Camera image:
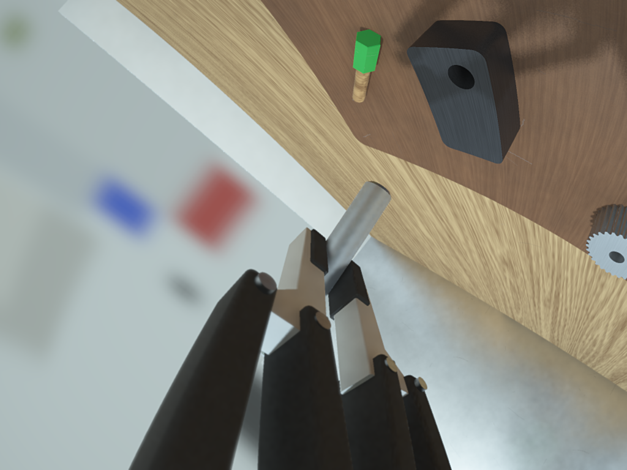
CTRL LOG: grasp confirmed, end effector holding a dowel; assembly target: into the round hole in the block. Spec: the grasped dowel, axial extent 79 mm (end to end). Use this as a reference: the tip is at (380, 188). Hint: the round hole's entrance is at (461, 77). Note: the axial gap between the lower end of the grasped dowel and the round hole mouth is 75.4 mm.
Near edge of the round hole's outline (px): (467, 69)
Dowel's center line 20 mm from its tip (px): (352, 230)
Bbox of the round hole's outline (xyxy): [447, 64, 474, 89]
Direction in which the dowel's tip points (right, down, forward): [0.56, -0.83, 0.02]
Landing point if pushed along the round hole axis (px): (465, 75)

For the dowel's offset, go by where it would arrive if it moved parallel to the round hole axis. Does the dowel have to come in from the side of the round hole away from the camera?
No

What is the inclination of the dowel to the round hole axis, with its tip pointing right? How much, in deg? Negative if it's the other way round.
-5

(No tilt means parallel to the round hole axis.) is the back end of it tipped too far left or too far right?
right
